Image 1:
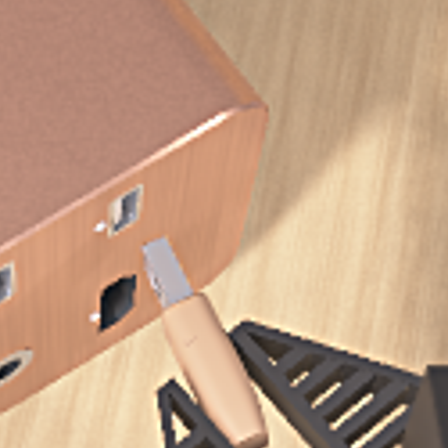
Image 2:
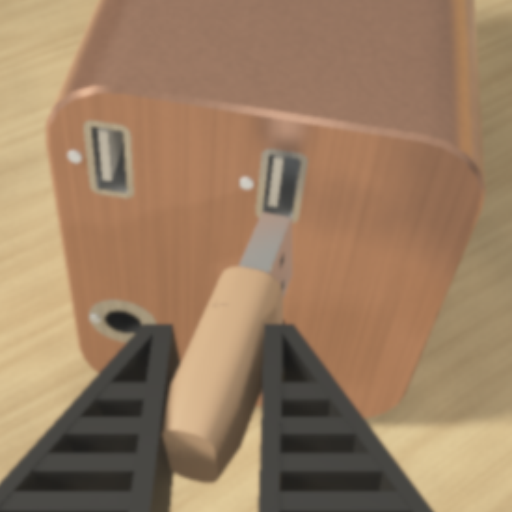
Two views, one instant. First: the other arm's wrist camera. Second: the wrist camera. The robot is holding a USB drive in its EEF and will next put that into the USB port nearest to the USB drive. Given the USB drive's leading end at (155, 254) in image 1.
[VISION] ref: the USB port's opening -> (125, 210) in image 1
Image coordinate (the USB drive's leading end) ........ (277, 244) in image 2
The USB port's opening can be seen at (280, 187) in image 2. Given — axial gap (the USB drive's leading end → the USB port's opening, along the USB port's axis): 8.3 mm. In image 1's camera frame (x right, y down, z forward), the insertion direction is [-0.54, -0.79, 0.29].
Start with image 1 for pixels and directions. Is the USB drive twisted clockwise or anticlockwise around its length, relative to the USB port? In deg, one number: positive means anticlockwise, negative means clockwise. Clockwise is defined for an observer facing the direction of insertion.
7.0

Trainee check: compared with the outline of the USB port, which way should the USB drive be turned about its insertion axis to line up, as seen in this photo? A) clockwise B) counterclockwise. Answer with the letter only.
A

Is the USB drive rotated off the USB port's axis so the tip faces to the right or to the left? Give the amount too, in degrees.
Right, 9.2°

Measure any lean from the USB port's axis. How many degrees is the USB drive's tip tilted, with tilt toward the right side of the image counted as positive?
9.2°

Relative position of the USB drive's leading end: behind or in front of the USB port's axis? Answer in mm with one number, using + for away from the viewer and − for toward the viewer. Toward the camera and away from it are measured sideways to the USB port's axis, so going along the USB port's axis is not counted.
3.5

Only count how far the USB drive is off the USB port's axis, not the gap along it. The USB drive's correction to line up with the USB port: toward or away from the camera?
Toward

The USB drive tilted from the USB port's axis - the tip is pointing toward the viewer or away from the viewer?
Away

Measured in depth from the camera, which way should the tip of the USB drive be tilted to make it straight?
Toward the camera
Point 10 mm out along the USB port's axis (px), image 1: (158, 255)
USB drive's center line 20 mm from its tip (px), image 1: (204, 354)
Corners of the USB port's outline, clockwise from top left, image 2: (268, 153), (301, 159), (291, 218), (261, 214)
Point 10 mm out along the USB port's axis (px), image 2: (273, 235)
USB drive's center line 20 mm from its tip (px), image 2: (236, 346)
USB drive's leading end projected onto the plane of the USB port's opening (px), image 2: (283, 204)
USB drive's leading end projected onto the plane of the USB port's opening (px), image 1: (128, 217)
